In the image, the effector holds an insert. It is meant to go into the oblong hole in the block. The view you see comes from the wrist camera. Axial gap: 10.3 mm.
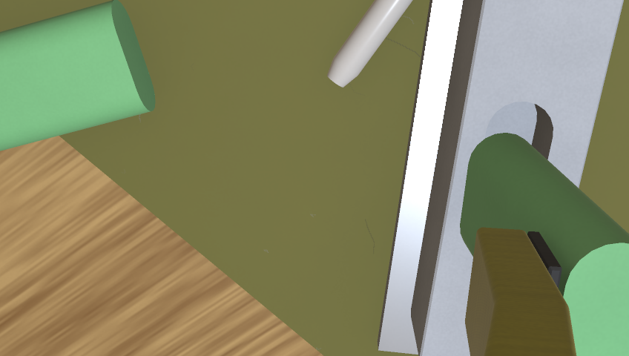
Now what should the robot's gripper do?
Tilt the insert's back end 6 deg left and 3 deg up in the image, pivoting on its tip. Turn it 3 deg clockwise, as seen from its back end. Shift the insert 6 mm right and 5 mm up in the image. Then slide it straight in.
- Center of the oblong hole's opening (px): [513, 163]
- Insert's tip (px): [496, 194]
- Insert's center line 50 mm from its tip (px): [577, 295]
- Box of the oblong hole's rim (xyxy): [474, 101, 552, 222]
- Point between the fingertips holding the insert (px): [578, 285]
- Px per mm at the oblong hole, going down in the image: 3.6
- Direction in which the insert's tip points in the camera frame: [-0.08, -0.37, 0.93]
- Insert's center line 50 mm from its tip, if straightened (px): [551, 284]
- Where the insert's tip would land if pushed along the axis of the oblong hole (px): [488, 181]
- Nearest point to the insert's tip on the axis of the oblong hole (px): [522, 176]
